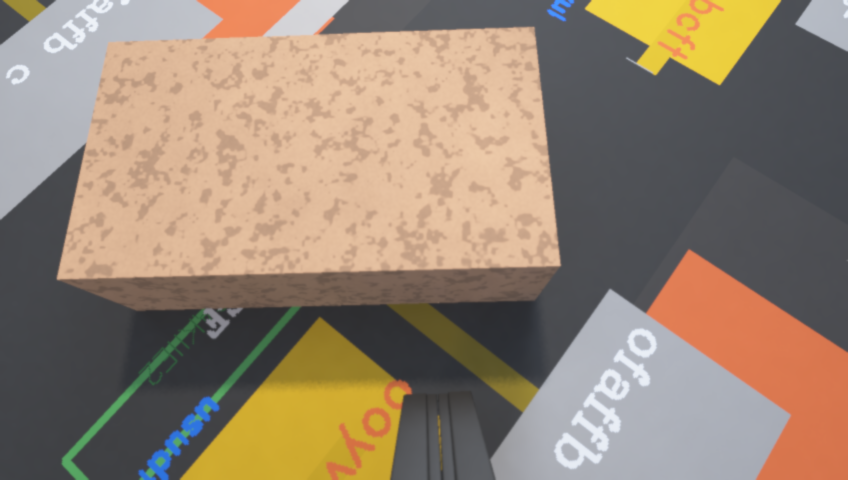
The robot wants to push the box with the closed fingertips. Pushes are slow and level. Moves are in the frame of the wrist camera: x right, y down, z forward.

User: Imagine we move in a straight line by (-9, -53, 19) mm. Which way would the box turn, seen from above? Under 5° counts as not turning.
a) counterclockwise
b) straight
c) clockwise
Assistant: a
